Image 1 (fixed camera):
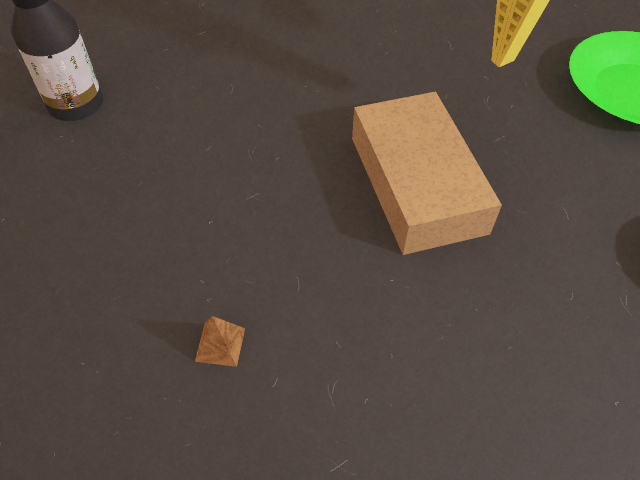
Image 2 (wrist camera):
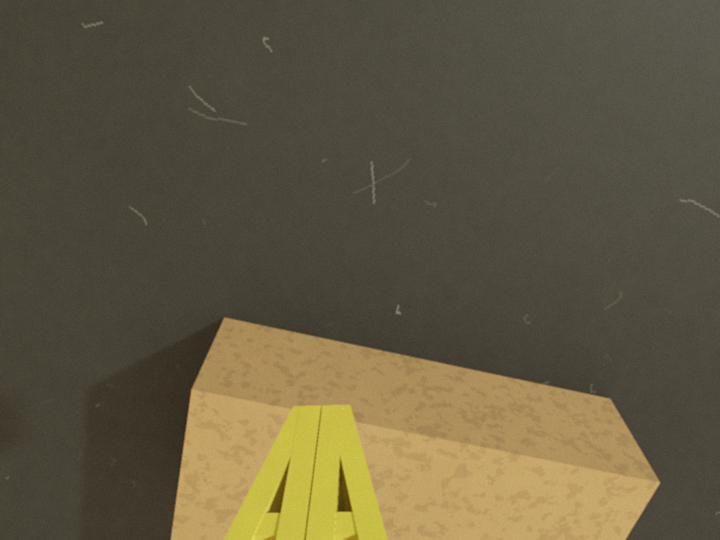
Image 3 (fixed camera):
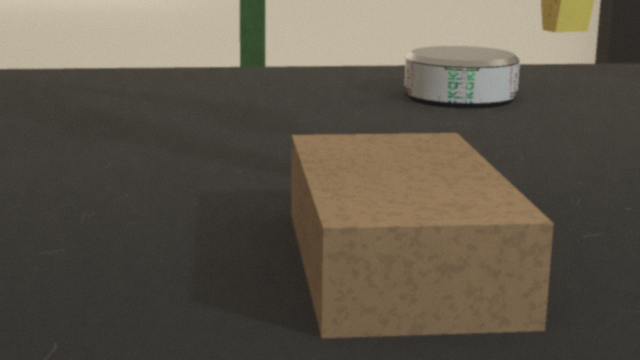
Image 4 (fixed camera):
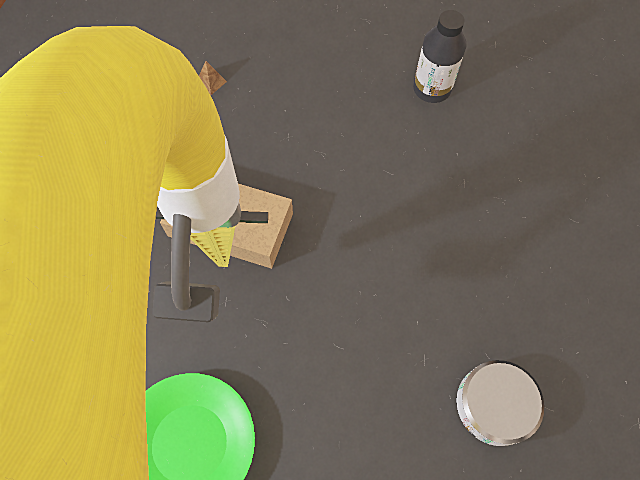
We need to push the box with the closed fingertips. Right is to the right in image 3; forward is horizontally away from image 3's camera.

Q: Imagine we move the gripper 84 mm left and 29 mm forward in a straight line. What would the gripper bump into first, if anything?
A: Nothing
